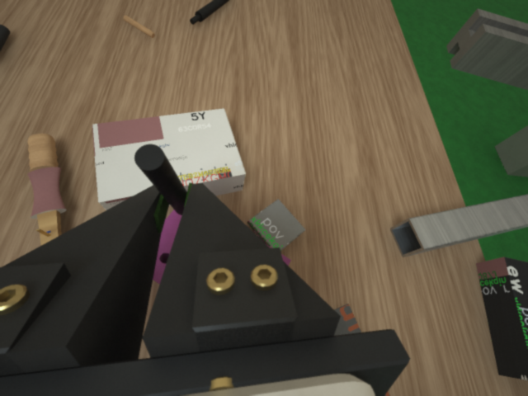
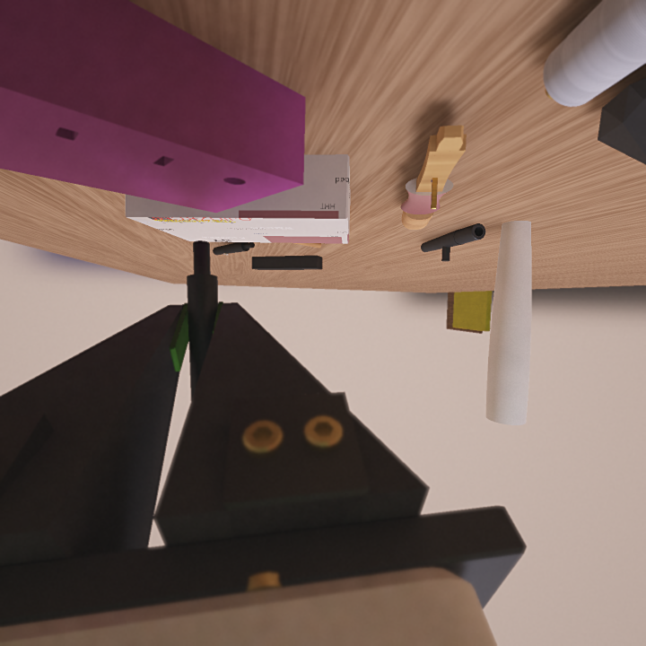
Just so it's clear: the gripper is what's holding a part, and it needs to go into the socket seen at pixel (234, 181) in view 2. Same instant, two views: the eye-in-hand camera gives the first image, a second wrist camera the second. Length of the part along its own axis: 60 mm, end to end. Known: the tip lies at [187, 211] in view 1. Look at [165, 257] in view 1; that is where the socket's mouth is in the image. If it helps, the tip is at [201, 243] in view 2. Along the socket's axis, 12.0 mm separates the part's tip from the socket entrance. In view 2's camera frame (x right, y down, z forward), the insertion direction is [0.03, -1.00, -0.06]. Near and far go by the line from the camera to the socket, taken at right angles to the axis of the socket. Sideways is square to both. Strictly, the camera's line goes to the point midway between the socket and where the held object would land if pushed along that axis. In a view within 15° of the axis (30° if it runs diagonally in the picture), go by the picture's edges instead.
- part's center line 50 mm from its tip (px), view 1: [159, 171]
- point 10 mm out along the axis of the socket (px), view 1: [161, 252]
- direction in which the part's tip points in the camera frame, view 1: [-0.12, 0.28, 0.95]
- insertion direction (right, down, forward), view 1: [-0.16, 0.43, 0.89]
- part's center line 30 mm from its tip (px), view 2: [204, 348]
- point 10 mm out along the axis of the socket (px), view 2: [234, 224]
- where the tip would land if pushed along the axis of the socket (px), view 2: [201, 199]
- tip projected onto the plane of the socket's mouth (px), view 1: [190, 220]
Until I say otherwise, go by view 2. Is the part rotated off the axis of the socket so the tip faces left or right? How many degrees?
left, 2 degrees
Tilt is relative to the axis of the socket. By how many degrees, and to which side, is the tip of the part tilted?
2° to the left
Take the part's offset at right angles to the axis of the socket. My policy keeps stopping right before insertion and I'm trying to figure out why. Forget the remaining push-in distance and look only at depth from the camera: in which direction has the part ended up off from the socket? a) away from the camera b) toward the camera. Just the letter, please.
a
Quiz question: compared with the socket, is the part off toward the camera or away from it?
Away from it
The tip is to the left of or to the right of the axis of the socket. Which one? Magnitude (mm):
left, 8 mm
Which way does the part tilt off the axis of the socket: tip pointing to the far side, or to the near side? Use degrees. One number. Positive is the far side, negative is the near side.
+10
